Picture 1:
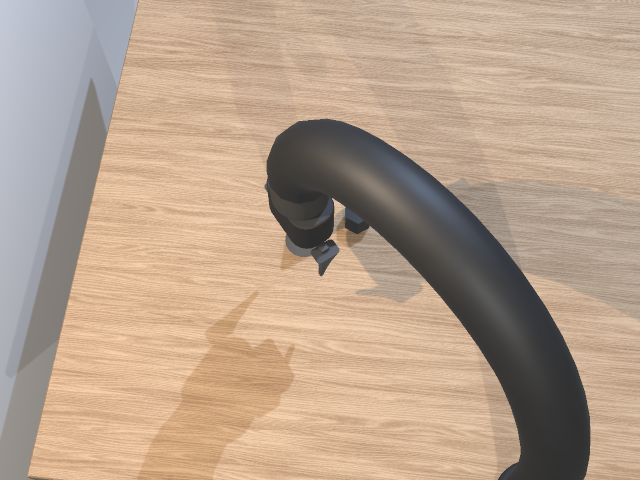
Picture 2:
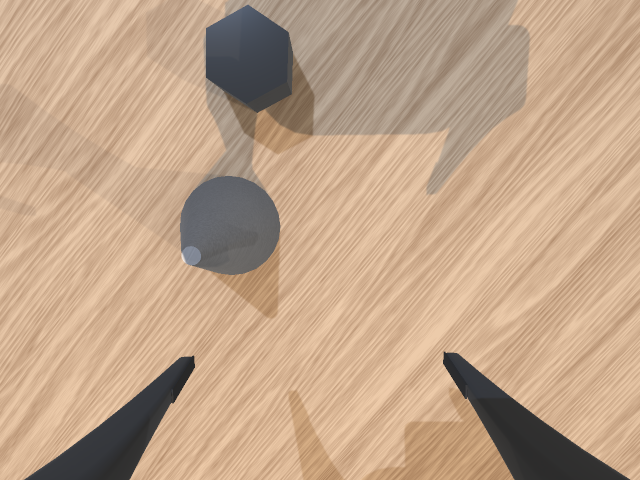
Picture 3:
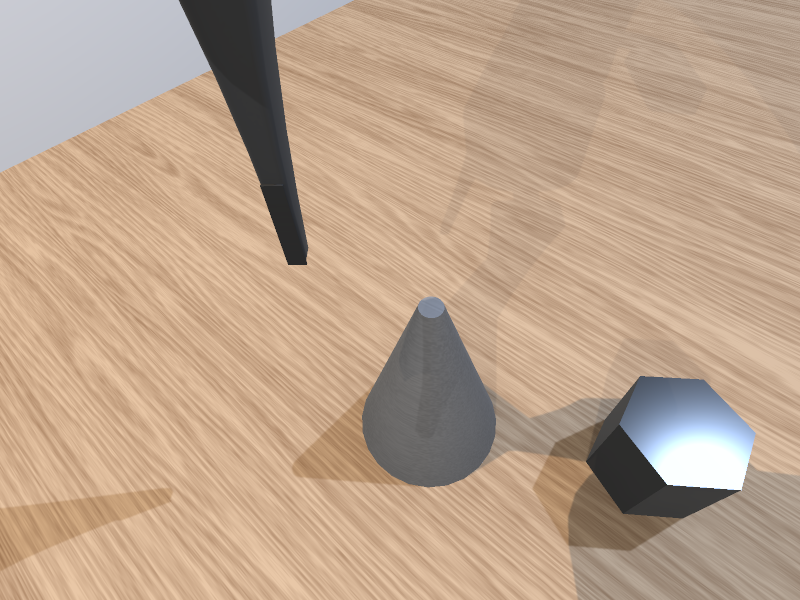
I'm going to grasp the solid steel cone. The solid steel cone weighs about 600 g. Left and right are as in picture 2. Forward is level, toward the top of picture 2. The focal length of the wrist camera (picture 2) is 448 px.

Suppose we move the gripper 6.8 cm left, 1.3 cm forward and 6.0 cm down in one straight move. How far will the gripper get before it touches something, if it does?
All the way
